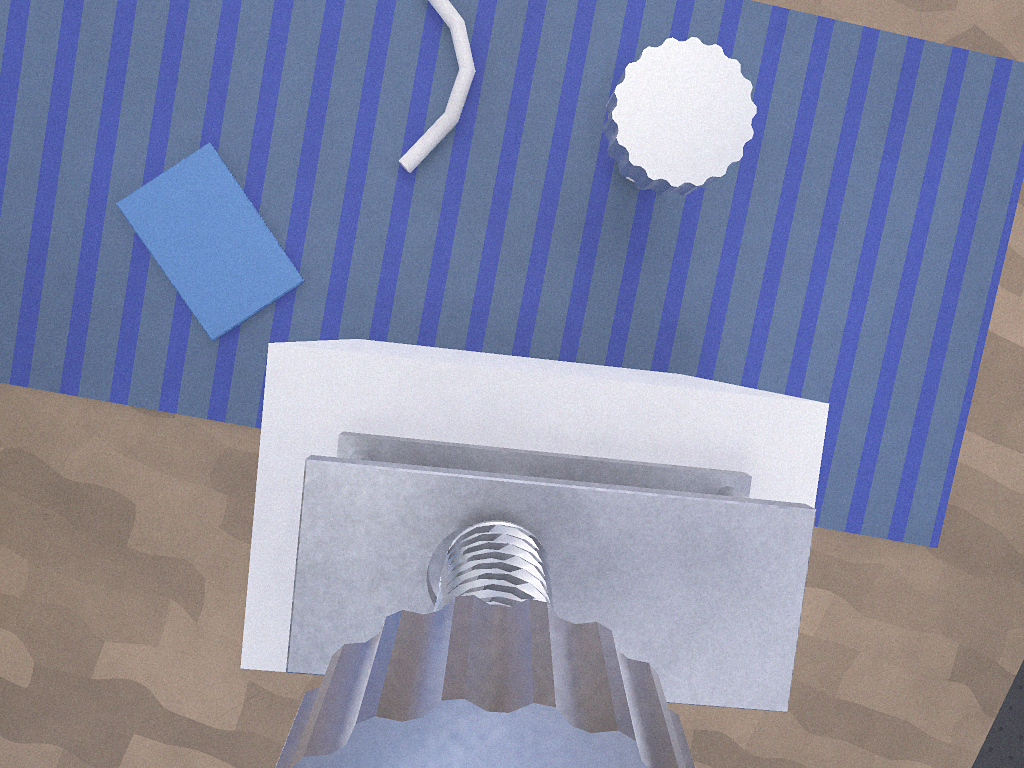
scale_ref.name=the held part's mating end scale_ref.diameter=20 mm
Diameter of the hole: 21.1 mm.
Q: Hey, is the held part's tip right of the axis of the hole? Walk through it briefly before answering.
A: Tip at [496, 565], hole at [481, 577]
Gap along the axis ≈ 3.6 mm
Pushed straight in, it lands at [495, 559]
Its miss has a component of 14.9 px right
Scale that way ≈ 5.23 px/mm
Offset = 14.9 / 5.23 = 2.8 mm
Answer: yes
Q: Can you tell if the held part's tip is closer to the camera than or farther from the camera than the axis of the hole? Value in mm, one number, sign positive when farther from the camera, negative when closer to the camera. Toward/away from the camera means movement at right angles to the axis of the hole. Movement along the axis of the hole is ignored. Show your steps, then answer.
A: Tip at [496, 565], hole at [481, 577]
Gap along the axis ≈ 3.6 mm
Pushed straight in, it lands at [495, 559]
Its miss has a component of 17.6 px closer to the camera
Scale that way ≈ 5.11 px/mm
Offset = 17.6 / 5.11 = 3.4 mm
Answer: -3.4
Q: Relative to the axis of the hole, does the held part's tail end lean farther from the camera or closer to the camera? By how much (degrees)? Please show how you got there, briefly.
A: If it were straight, the held part would be seen about 19° from end-on
It's seen about 31° from end-on
Its tail end leans 31 - 19 = 12° farther from the camera, so its tip points closer to the camera
Answer: farther, 12 deg
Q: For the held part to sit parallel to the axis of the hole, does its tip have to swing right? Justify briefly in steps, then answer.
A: Tip at [496, 565]
30 mm back along its center line: [491, 677]
If it were straight, that would be at [502, 636]
The difference has a component of 13.2 px left
At about 6.99 px/mm, that's 13.2 / 6.99 = 1.9 mm
Its tail end leans asin(1.9 / 30) = 4° that way, so its tip points right
Answer: no
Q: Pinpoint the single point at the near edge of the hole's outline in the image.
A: [478, 523]
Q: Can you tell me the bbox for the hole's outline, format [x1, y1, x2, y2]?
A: [426, 523, 536, 631]
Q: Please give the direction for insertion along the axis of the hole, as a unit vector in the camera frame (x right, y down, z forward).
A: [-0.05, -0.07, 1.00]
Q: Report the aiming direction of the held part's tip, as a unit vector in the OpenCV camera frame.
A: [0.00, -0.29, 0.96]
